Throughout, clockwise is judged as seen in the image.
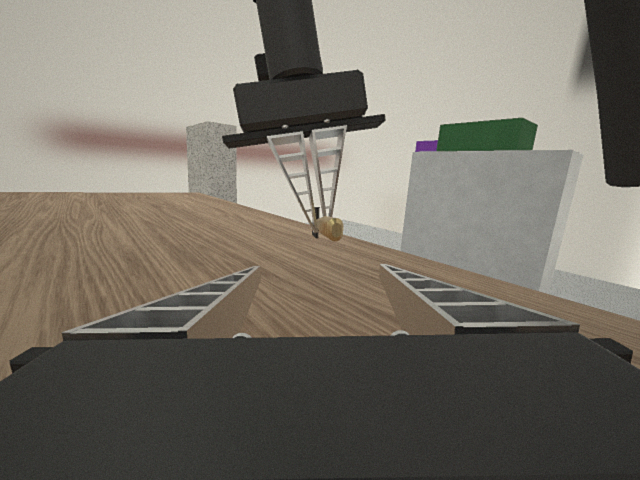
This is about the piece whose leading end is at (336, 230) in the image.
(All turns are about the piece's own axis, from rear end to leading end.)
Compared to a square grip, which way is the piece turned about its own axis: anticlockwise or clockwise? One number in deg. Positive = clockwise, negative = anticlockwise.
12
